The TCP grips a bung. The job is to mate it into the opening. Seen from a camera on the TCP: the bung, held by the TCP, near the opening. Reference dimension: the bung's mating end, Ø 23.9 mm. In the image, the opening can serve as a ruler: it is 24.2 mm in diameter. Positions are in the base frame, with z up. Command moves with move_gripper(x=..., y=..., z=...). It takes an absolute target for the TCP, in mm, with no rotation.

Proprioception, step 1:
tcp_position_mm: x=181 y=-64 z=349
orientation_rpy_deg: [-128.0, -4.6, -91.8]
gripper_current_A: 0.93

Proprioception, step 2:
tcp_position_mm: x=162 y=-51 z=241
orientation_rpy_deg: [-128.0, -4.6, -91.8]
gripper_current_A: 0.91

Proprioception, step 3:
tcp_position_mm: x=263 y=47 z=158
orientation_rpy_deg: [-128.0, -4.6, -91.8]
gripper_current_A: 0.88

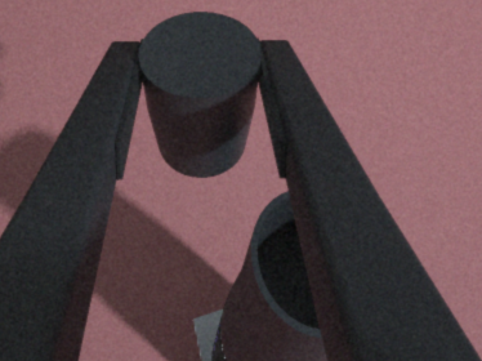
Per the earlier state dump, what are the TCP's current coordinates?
x=263 y=47 z=158
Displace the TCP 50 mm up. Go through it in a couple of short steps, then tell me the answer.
Now at x=263 y=47 z=158
Move by x=0 y=0 z=50
x: 263 + 0 = 263
y: 47 + 0 = 47
z: 158 + 50 = 208
Final answer: move_gripper(x=263, y=47, z=208)
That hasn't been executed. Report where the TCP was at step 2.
x=162 y=-51 z=241
